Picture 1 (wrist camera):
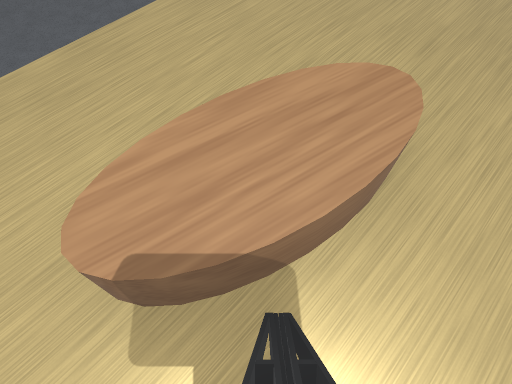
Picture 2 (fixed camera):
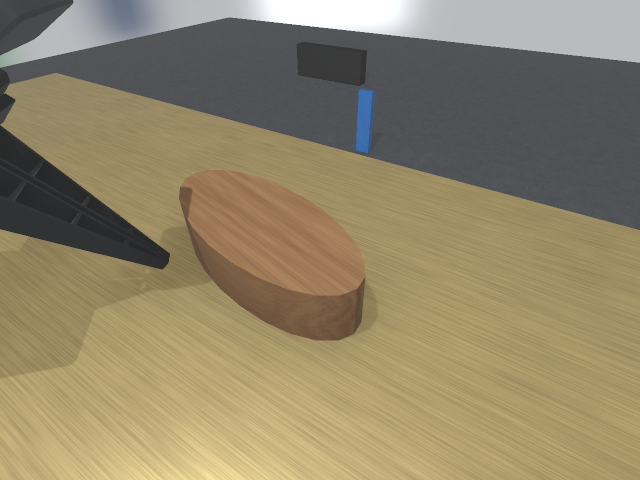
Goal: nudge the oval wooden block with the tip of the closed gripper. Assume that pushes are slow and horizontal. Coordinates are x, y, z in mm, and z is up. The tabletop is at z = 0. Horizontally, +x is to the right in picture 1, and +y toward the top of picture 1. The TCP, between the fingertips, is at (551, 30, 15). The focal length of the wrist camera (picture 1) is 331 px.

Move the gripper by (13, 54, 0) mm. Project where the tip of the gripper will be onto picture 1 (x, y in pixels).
(301, 195)

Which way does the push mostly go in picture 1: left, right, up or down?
up

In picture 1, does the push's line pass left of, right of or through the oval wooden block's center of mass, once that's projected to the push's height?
Right of it

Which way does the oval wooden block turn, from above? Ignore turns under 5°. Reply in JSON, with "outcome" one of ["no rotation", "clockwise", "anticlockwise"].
{"outcome": "anticlockwise"}

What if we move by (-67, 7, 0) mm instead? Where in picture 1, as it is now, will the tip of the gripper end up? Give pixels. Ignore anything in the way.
(99, 302)
